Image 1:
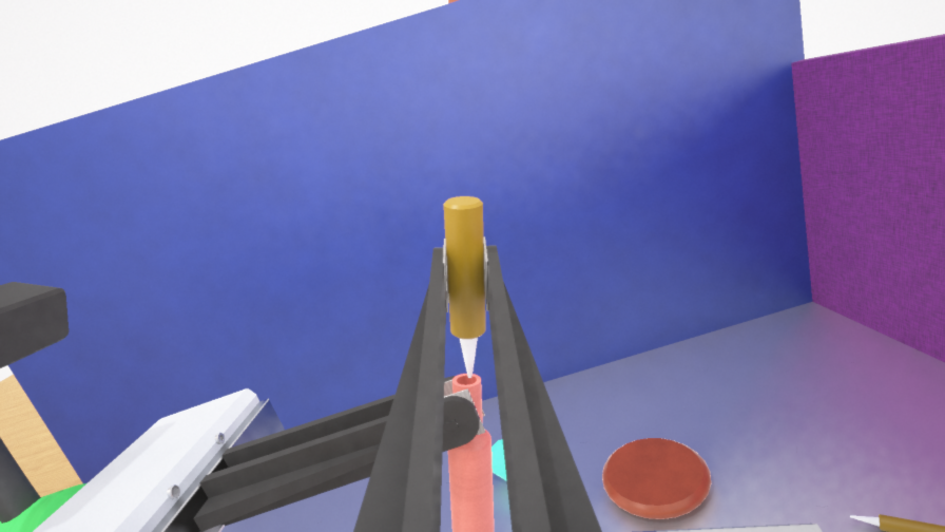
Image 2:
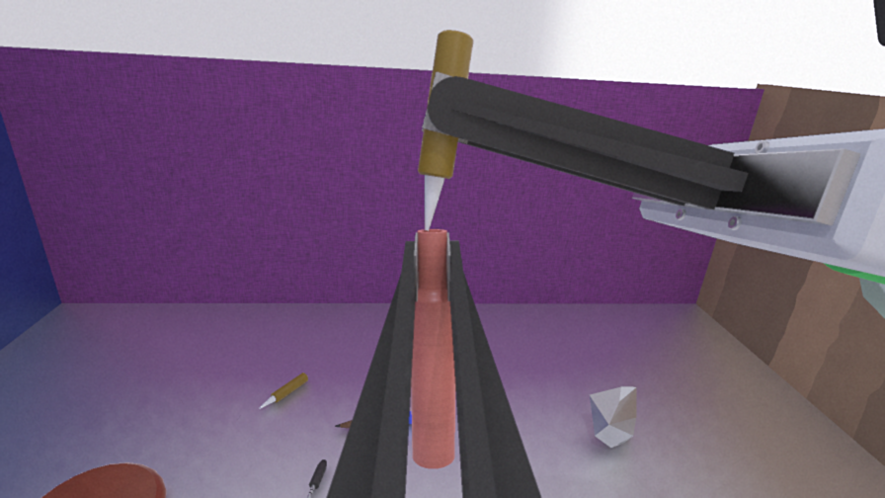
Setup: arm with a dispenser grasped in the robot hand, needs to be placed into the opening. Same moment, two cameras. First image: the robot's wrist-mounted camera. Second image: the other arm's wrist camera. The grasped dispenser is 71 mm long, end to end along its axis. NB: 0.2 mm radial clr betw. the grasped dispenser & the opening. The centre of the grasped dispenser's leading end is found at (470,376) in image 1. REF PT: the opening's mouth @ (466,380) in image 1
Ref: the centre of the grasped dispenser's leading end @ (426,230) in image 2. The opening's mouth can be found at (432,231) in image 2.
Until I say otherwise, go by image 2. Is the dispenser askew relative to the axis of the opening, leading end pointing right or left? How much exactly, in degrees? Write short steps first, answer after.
Leading end at (426,230)
50 mm back along its center line: (447,95)
If it were straight, that would be at (425,93)
The difference has a component of 21.5 px right
At about 2.75 px/mm, that's 21.5 / 2.75 = 7.8 mm
Its rear end leans asin(7.8 / 50) = 9° that way, so its leading end points left
Final answer: left, 9°
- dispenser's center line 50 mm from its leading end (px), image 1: (465,258)
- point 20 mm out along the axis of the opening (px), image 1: (464,331)
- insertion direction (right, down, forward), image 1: [0.04, 0.97, 0.24]
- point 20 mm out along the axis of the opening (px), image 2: (431,177)
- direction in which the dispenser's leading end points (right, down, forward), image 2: [-0.15, 0.98, 0.16]
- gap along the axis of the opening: 0.2 mm
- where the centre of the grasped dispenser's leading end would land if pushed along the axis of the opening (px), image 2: (426,230)
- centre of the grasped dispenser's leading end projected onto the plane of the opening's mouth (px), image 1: (470,377)

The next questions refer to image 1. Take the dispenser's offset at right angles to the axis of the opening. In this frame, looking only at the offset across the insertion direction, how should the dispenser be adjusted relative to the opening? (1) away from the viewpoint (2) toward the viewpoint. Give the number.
2

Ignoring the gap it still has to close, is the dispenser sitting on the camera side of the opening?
No
